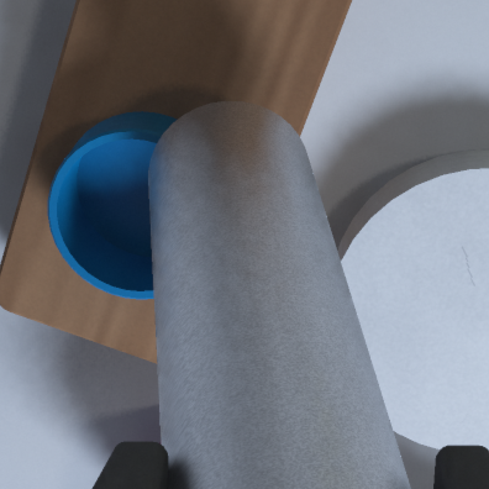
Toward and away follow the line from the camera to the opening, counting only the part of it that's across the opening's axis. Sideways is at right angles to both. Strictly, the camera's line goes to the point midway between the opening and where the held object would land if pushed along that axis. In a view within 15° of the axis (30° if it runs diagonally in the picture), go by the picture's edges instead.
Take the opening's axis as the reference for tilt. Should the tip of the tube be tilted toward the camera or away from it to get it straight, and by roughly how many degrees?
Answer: Away from the camera, 4°
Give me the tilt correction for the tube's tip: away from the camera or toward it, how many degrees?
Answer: Away from the camera, 4°
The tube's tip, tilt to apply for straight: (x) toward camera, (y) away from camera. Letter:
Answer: y
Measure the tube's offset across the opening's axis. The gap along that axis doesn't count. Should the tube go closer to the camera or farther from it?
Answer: Farther
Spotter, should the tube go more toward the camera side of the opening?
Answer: No
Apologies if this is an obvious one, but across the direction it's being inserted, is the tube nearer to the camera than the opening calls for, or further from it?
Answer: nearer
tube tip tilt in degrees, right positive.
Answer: -12
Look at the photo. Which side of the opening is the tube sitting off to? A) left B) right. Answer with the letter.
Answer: B
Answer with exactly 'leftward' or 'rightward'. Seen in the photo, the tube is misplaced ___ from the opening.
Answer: rightward
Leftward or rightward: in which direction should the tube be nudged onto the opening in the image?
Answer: Leftward
